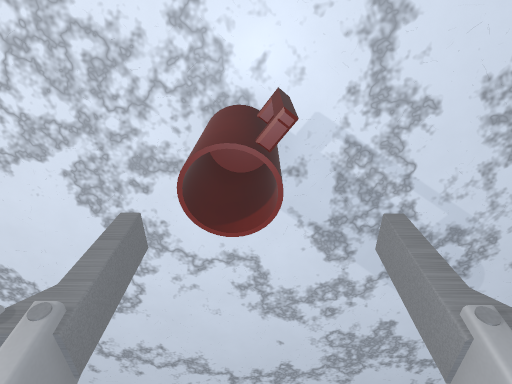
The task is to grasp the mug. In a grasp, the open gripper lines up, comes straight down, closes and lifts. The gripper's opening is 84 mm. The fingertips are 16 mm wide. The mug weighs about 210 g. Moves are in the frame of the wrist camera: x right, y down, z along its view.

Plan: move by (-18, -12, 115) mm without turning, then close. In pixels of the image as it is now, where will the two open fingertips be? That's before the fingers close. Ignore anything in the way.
(177, 194) and (290, 194)

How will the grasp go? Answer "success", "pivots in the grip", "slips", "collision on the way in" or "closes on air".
success

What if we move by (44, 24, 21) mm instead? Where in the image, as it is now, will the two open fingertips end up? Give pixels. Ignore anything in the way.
(265, 279) and (462, 280)

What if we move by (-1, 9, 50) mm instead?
(178, 235) and (337, 236)

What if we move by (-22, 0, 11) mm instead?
(99, 227) and (310, 228)

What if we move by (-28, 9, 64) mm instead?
(137, 232) and (284, 233)
